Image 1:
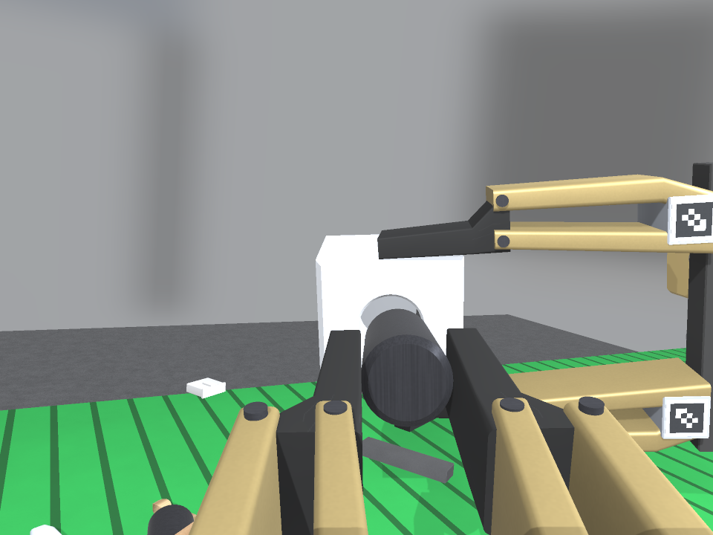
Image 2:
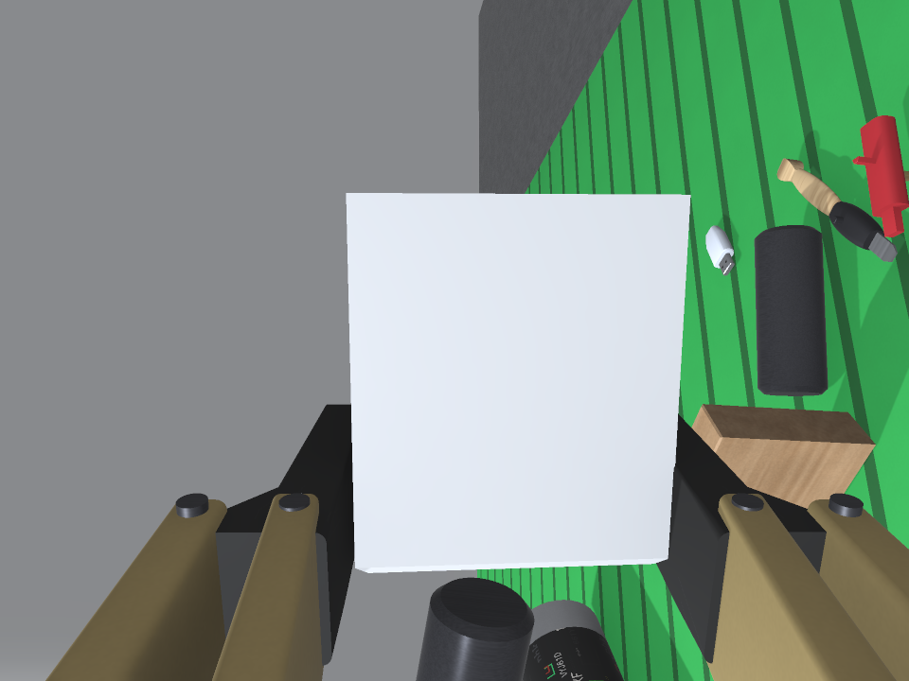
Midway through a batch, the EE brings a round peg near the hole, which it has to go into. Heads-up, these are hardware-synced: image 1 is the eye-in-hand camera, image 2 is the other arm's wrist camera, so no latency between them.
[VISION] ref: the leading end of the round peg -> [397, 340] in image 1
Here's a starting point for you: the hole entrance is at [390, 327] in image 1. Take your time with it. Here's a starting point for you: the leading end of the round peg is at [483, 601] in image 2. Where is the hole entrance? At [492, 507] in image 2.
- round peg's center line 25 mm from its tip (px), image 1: [400, 354]
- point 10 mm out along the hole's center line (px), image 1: [392, 335]
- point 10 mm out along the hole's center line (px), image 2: [491, 550]
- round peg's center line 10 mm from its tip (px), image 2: [476, 641]
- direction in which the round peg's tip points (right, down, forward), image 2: [0.17, -0.97, -0.17]
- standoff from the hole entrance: 21.3 mm
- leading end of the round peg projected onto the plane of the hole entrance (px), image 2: [484, 510]
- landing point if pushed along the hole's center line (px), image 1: [394, 322]
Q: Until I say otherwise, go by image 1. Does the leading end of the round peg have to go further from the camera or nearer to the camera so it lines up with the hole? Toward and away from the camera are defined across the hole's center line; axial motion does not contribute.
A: further
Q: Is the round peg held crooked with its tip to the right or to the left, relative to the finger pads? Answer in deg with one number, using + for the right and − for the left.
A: 2
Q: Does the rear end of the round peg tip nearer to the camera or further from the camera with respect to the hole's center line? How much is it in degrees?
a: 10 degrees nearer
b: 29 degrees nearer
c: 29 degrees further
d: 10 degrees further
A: a
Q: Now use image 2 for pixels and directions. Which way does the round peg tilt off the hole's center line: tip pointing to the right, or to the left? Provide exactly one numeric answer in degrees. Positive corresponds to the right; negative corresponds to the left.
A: 10
